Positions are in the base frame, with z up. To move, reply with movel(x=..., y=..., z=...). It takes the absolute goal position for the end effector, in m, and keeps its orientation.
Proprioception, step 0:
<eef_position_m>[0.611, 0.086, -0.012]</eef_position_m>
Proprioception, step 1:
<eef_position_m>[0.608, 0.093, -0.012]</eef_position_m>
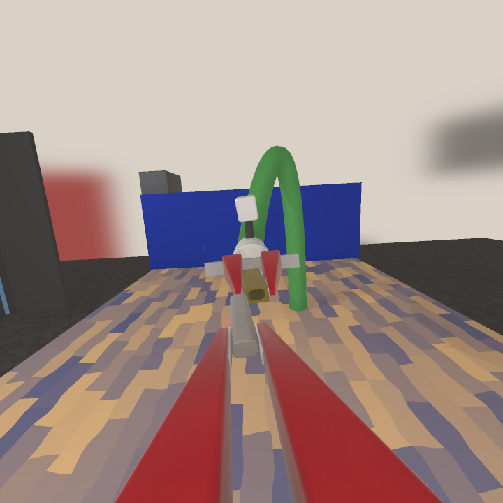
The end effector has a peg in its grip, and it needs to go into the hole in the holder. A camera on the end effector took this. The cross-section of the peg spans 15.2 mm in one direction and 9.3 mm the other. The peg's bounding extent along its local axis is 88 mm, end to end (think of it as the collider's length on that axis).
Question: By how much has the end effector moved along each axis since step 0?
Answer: [-0.003, 0.007, 0.000]
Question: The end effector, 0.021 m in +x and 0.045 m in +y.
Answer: movel(x=0.629, y=0.138, z=-0.012)
